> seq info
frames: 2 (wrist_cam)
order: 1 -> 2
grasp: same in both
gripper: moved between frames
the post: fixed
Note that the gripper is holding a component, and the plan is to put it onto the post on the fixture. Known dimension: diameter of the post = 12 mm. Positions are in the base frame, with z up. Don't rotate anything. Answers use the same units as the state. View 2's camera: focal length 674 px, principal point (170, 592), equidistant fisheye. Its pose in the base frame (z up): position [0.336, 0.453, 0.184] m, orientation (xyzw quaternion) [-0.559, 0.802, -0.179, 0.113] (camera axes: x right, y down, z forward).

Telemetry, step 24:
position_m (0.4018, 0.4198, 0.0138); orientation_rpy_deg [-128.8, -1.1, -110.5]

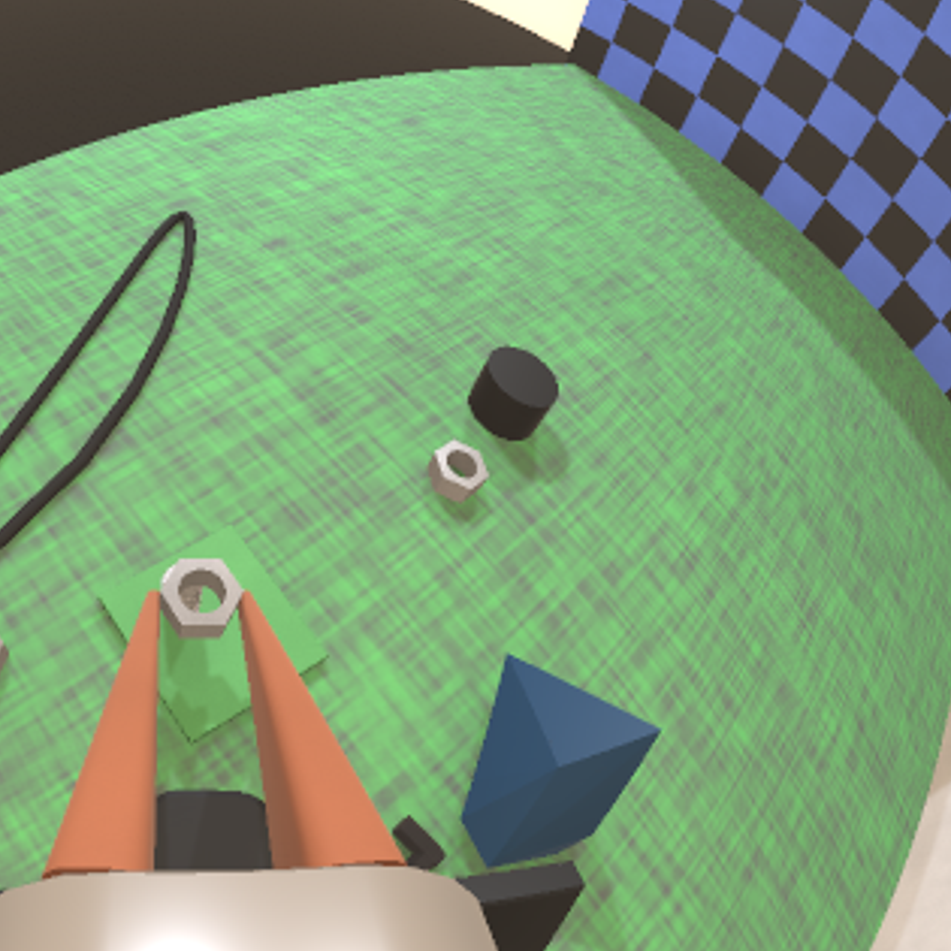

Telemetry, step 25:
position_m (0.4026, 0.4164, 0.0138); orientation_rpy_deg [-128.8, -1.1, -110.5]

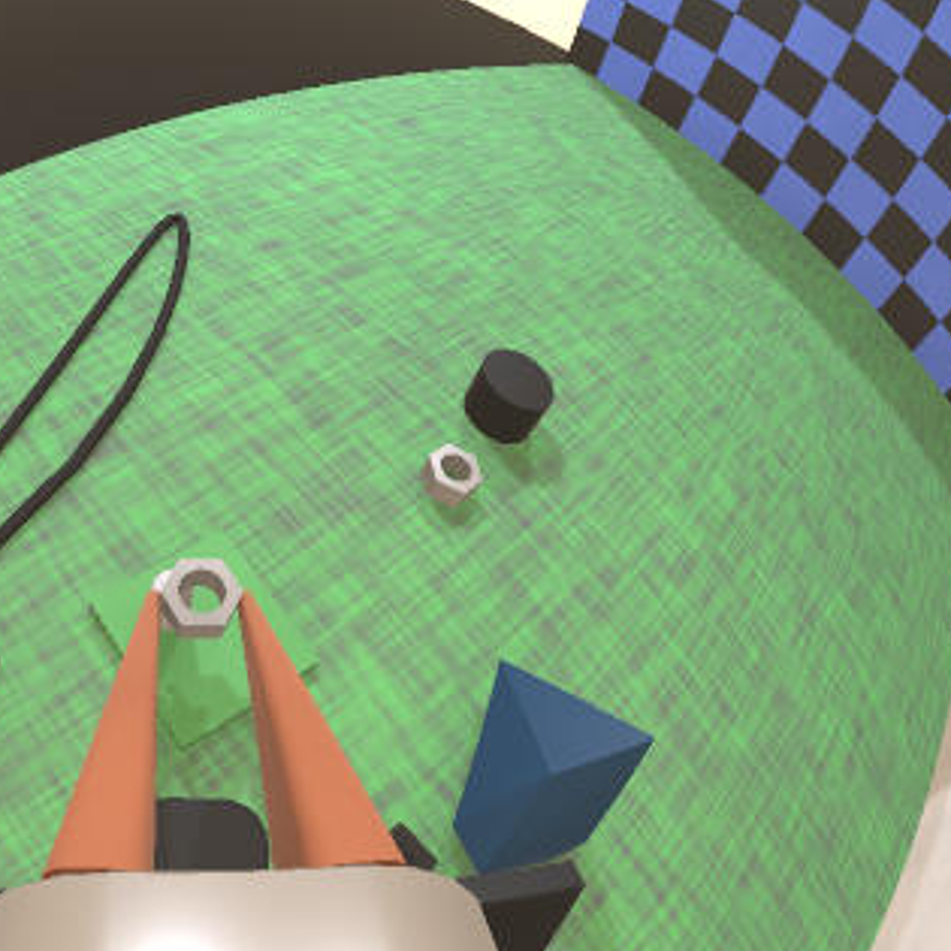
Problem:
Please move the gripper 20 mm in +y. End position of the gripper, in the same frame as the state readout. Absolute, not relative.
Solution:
(0.4026, 0.4364, 0.0138)

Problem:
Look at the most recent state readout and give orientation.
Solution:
[-128.8, -1.1, -110.5]

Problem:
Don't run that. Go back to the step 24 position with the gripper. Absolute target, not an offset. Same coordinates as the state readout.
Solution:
(0.4018, 0.4198, 0.0138)
